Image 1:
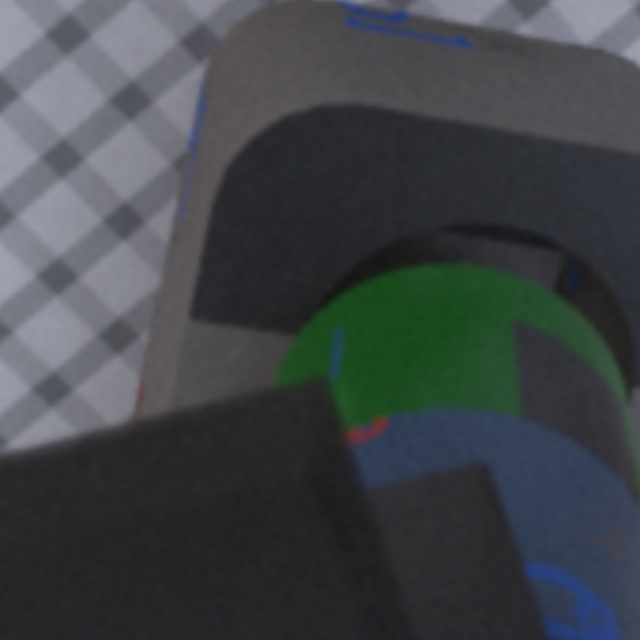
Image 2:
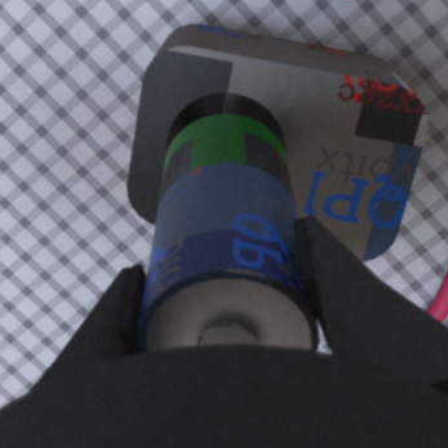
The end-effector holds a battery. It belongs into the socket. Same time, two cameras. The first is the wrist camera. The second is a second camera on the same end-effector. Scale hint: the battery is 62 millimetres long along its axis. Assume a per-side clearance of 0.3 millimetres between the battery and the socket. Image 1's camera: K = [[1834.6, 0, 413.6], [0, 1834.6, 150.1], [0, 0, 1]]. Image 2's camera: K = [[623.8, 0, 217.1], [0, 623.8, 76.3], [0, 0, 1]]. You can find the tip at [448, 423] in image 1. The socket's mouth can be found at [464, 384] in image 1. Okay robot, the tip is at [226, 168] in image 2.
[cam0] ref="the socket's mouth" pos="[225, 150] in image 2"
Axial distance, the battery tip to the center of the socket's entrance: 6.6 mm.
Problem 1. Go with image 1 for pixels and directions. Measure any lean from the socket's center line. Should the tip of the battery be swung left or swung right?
It should be swung left.
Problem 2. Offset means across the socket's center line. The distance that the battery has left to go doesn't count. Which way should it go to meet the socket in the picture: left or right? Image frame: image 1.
Right
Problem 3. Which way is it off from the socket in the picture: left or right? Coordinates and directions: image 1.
Left
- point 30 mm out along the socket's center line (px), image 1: [524, 559]
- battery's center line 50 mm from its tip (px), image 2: [227, 300]
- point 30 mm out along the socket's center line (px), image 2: [220, 197]
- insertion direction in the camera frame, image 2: [0.05, -0.26, 0.97]
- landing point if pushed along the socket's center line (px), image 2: [227, 158]
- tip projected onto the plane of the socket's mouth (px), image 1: [437, 389]
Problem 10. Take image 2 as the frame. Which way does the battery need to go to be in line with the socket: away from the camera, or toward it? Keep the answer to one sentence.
It needs to go toward the camera.
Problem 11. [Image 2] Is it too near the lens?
No
